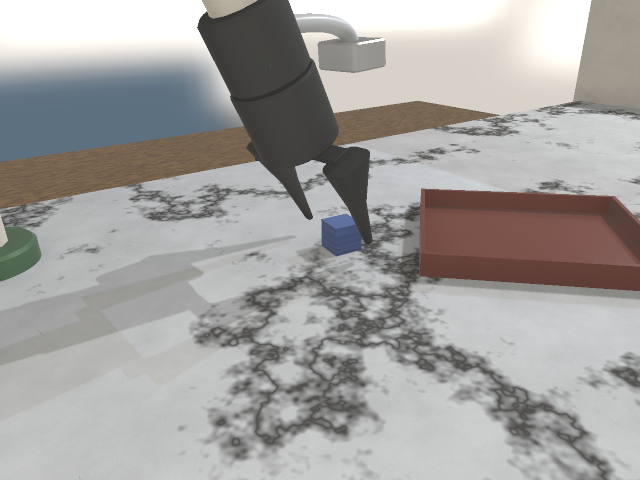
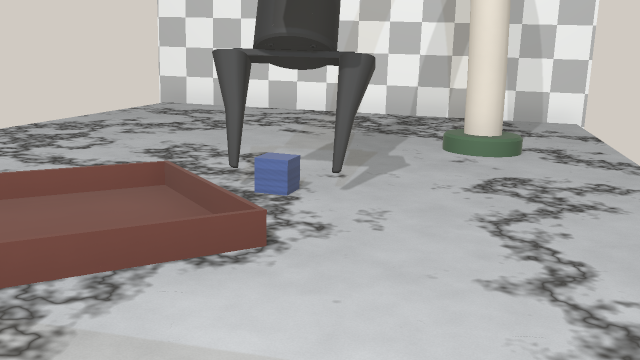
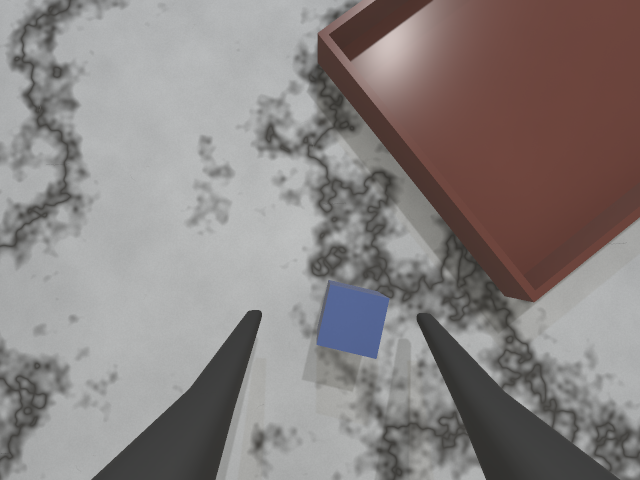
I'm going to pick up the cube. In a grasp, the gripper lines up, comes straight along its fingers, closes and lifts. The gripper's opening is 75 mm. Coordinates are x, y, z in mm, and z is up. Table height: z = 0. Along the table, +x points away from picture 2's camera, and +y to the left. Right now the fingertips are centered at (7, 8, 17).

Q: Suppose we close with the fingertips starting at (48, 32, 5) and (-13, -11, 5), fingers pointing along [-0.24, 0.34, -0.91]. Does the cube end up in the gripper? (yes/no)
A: no
